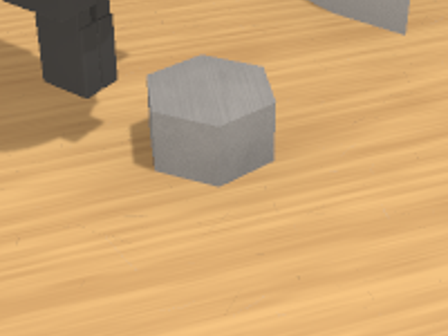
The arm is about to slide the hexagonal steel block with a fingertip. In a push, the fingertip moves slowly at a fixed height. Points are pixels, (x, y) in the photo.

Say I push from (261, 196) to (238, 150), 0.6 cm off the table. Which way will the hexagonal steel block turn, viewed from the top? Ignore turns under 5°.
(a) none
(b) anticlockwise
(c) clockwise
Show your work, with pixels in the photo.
In the photo, it goes mostly up.
The center of mass is at (210, 118). Projected to the push's height, it's at (210, 134).
The push's line passes right of the center of mass.
Pushing up, right of the center of mass, turns it counterclockwise.
Answer: b
